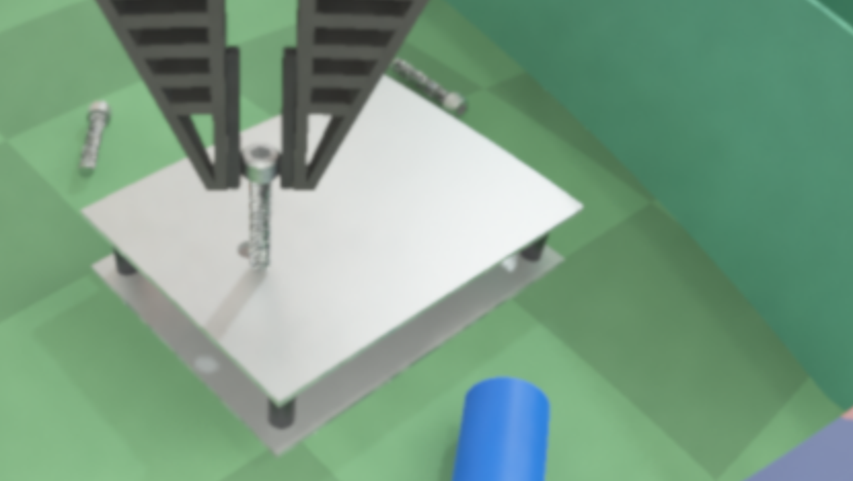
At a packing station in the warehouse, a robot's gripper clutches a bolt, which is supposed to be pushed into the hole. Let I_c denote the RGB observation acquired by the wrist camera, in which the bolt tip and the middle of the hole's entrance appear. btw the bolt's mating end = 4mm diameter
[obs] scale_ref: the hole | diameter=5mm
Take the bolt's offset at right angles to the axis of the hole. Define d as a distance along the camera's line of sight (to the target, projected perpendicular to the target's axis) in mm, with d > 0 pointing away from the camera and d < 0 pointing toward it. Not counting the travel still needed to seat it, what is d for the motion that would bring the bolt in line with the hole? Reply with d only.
5.1

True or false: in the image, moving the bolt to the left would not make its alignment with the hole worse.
True

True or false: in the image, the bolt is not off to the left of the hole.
True

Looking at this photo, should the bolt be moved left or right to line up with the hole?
It should be moved left.

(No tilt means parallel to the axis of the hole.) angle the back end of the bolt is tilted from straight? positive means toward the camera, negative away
+2°

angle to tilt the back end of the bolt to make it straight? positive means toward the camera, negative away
-2°

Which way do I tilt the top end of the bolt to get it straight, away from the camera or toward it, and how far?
Away from the camera, 2 degrees
